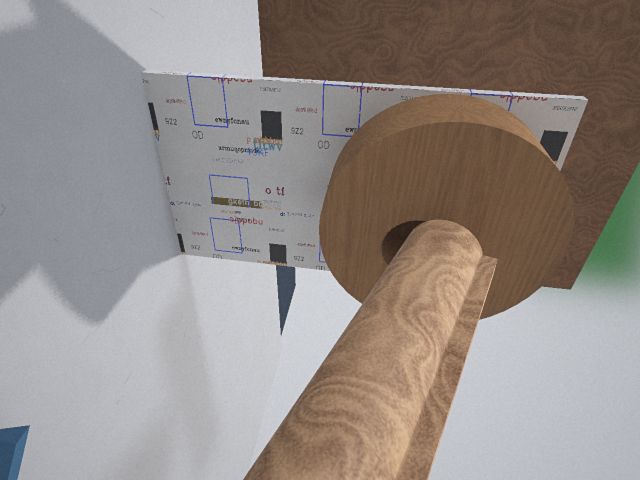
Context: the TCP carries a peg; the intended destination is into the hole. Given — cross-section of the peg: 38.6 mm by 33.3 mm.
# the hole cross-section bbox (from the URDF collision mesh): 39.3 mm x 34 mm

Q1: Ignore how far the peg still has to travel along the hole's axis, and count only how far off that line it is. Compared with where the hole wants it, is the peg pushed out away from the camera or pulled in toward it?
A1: Pulled in
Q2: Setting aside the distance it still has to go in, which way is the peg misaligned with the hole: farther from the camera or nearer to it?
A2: Nearer
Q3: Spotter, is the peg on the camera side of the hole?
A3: Yes
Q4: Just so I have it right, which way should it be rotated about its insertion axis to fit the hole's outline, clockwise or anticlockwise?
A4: Clockwise
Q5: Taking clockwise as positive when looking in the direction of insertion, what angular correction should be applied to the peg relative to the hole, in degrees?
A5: 3°
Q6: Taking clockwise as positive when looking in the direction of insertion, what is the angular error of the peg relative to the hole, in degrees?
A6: -3°
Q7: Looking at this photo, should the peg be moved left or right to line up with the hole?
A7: It should be moved left.
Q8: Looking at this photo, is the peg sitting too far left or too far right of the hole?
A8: It's sitting too far right.
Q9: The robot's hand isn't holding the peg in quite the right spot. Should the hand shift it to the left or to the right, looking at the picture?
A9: It should shift it to the left.
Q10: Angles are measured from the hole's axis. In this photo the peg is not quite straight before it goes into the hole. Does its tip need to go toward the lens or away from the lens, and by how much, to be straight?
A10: Toward the lens, 7°
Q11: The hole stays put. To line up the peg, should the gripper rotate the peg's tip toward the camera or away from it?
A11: Rotate the tip 7° toward the camera.
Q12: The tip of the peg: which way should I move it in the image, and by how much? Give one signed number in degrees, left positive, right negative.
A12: 19°
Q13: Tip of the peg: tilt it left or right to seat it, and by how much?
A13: Left by 19°
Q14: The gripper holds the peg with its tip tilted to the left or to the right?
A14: The tip is tilted to the right.
